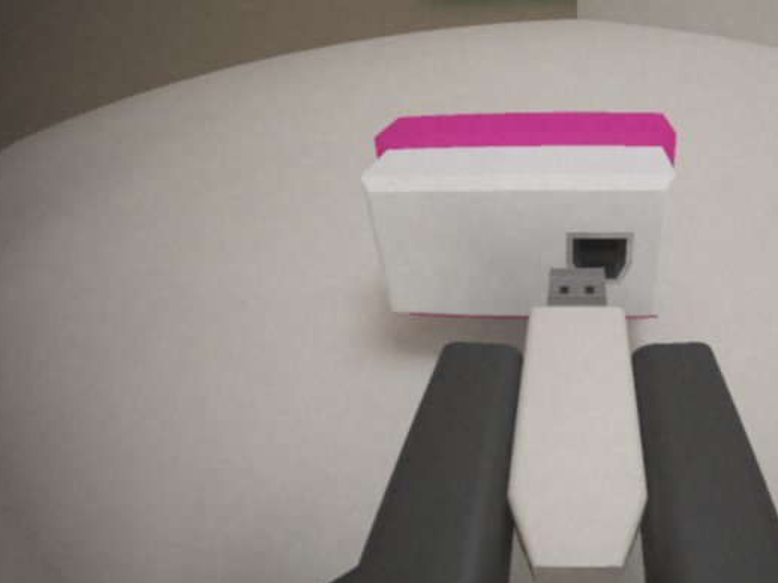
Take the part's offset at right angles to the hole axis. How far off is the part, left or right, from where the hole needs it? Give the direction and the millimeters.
3.7 mm left
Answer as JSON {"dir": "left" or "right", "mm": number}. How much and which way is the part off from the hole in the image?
{"dir": "left", "mm": 3.7}
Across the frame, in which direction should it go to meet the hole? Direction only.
right
